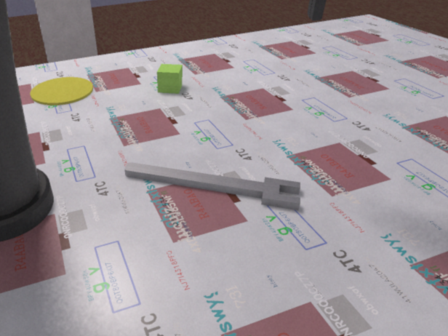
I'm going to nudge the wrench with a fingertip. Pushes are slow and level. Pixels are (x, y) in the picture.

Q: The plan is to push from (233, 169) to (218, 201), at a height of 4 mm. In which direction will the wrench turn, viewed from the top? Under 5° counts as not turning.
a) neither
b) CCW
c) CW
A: c
